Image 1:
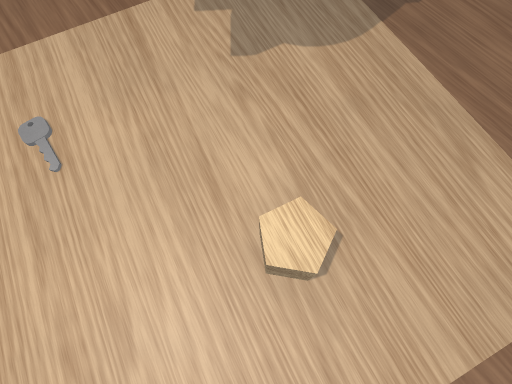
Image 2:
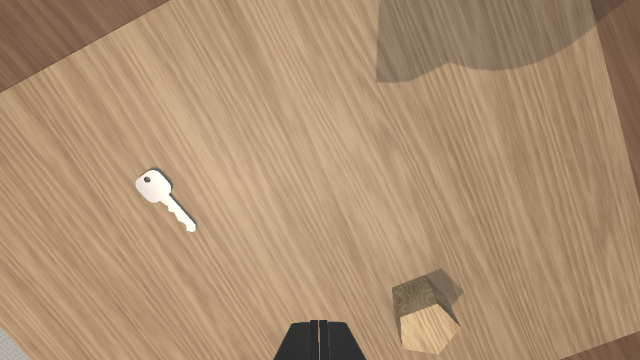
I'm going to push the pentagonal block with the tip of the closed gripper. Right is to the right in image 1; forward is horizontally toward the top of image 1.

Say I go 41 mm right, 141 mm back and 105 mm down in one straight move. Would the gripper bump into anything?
No
